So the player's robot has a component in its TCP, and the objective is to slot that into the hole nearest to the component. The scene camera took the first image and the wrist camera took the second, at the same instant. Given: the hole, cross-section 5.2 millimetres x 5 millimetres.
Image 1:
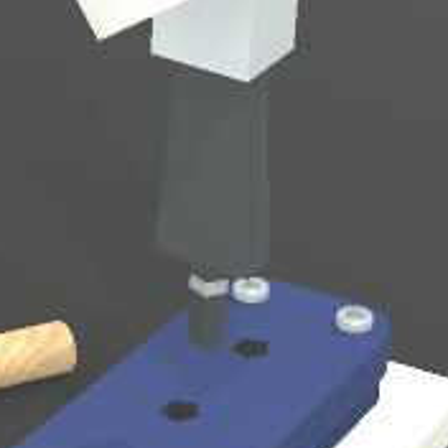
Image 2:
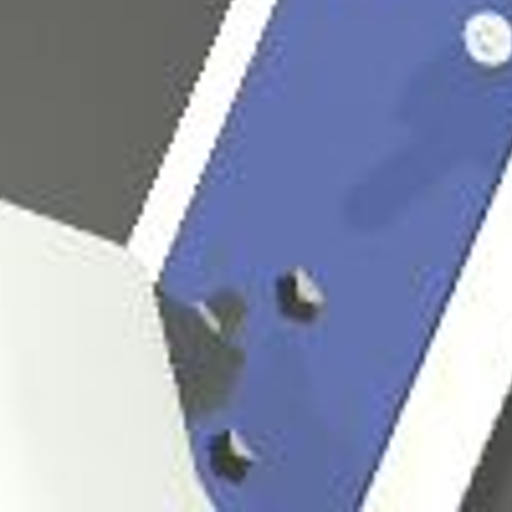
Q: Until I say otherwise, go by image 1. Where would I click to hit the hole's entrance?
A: (181, 410)

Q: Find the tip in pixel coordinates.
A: (206, 343)

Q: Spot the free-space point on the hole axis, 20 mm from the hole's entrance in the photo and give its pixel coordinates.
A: (180, 267)

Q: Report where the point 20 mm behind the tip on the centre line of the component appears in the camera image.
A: (214, 197)

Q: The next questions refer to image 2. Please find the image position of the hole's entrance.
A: (297, 296)

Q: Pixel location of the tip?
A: (232, 308)

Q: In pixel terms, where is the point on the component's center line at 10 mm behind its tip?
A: (190, 331)

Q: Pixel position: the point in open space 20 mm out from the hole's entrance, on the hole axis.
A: (228, 357)

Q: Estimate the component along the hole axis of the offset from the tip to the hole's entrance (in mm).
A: 10.5

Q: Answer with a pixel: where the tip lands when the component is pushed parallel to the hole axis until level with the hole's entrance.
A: (267, 279)

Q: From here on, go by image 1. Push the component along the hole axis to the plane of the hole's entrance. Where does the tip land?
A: (205, 417)

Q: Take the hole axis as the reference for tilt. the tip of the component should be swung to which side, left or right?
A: right

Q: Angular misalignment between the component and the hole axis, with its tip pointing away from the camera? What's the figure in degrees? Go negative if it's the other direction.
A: 3

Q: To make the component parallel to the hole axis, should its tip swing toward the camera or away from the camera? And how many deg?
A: 3° toward

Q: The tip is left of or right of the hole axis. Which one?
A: right

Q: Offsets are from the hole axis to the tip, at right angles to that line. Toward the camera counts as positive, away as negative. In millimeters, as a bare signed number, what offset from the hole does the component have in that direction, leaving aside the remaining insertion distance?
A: 1.4

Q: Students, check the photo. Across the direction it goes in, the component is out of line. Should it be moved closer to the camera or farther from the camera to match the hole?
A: Farther

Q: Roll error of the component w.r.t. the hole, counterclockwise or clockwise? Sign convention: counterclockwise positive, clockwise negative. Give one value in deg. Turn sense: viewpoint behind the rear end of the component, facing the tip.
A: 1

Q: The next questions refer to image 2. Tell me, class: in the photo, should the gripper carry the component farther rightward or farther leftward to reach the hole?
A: It should carry it farther rightward.
